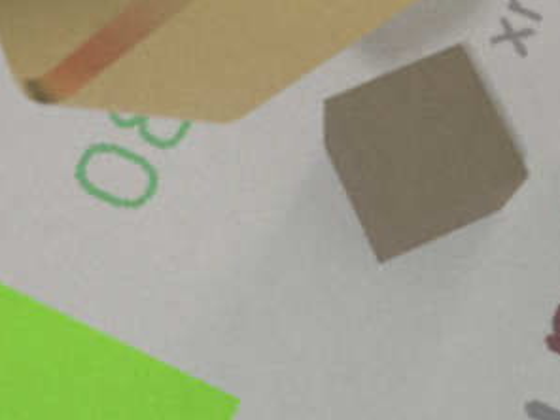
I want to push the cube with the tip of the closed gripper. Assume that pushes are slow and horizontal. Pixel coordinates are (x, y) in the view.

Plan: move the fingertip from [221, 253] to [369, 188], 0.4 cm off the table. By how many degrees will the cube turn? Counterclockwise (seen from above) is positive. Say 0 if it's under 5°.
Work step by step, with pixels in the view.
In the view, it goes mostly right.
The center of mass is at [417, 159]. Projected to the push's height, it's at [413, 172].
The push's line passes through the center of mass.
Pushing right, through the center of mass, slides it with almost no turn.
Answer: 0
